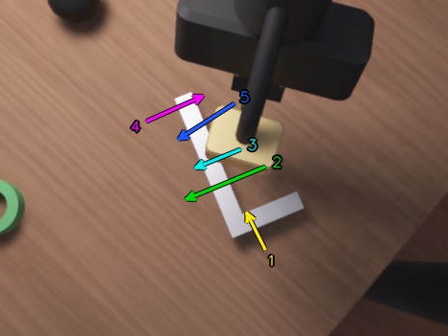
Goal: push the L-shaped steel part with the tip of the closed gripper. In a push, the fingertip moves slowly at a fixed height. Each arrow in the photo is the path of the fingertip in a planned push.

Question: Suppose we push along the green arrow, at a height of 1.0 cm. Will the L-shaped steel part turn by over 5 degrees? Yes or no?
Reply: Yes
